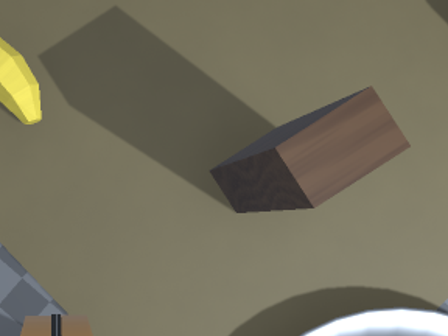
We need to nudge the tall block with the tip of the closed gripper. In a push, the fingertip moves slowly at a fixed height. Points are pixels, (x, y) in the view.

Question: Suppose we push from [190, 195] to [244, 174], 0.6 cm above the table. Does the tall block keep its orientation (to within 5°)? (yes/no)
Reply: yes
